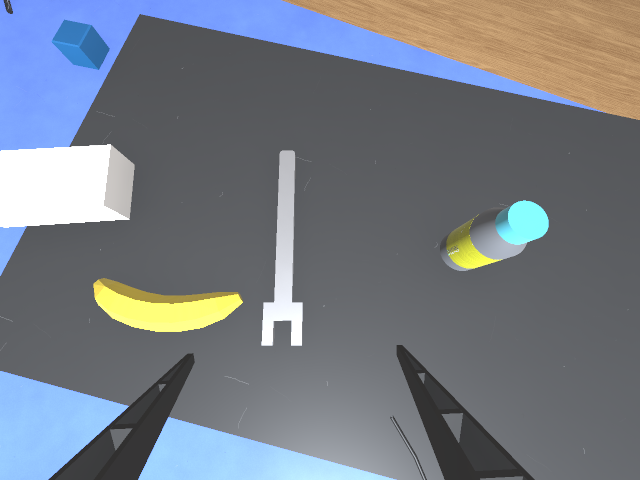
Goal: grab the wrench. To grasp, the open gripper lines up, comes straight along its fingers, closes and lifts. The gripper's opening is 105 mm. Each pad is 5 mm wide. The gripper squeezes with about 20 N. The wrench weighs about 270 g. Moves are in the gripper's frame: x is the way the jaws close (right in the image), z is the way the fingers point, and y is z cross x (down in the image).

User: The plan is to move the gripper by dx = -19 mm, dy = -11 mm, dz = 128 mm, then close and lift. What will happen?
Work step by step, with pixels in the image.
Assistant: Open fingertips: [224, 258] and [338, 255]
Their height above the table: 18 mm
Way in: clear.
Between the pads: nothing. They close 8 mm short of it.
Answer: The fingers miss it, and close on air.
